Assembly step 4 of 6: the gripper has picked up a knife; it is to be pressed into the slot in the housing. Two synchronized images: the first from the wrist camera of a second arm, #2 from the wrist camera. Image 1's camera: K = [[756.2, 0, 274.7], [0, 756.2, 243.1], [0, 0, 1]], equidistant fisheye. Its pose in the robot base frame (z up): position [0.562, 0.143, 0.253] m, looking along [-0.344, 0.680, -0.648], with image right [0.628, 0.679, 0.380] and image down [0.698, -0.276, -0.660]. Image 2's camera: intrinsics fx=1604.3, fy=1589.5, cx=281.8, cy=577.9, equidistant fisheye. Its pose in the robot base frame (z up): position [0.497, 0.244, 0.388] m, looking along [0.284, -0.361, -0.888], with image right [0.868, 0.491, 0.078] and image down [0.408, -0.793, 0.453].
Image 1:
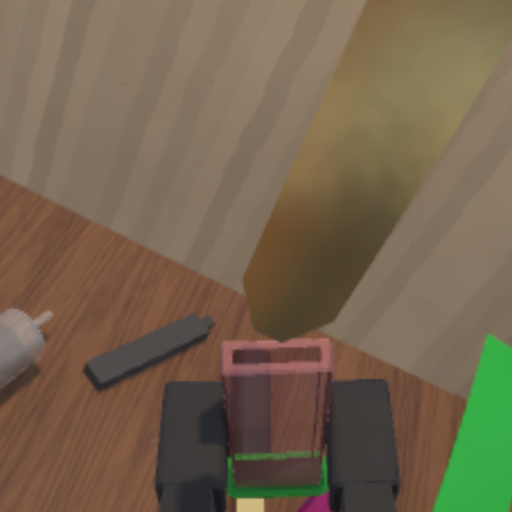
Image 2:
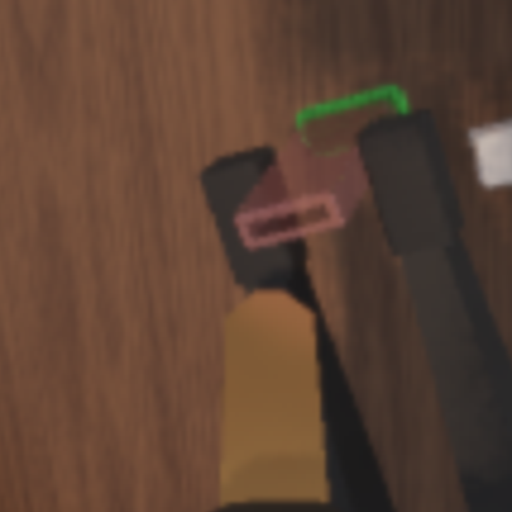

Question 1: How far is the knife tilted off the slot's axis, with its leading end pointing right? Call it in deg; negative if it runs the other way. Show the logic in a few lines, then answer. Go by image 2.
Leading end at (269, 294)
50 mm back along its center line: (273, 492)
If it were straight, that would be at (136, 508)
The difference has a component of 133.6 px right
At about 9.36 px/mm, that's 133.6 / 9.36 = 14.3 mm
Its tail end leans asin(14.3 / 50) = 17° that way, so its leading end points left
=> -17

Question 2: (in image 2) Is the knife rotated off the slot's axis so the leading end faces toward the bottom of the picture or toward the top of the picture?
Down

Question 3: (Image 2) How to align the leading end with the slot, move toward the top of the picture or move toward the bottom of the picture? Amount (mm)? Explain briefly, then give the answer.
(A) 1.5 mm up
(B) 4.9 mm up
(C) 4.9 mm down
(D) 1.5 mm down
Leading end at (269, 294), slot at (287, 222)
Gap along the axis ≈ 11.9 mm
Pushed straight in, it lands at (293, 255)
Its miss has a component of 32.5 px toward the bottom of the picture
Scale that way ≈ 6.6 px/mm
Offset = 32.5 / 6.6 = 4.9 mm
=> B

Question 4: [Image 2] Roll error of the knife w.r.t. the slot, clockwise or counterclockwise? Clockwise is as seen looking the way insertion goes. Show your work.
Across its leading end, its midline runs from (255, 294) to (282, 294)
Matched to the slot, that would run from (256, 299) to (281, 289)
So it's rolled about 20° clockwise
=> Clockwise
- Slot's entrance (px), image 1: (276, 355)
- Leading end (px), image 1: (268, 334)
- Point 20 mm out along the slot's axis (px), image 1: (276, 256)
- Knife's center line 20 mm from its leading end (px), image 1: (327, 225)
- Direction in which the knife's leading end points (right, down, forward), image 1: [-0.29, 0.61, 0.74]
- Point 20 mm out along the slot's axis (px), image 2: (244, 287)
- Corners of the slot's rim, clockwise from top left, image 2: (245, 224), (324, 204), (330, 219), (251, 239)
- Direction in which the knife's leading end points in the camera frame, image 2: [-0.02, -0.56, 0.83]
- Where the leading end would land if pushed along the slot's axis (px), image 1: (269, 387)

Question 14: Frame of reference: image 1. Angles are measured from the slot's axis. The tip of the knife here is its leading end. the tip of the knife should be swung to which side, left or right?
right

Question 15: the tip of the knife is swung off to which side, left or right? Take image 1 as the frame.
left
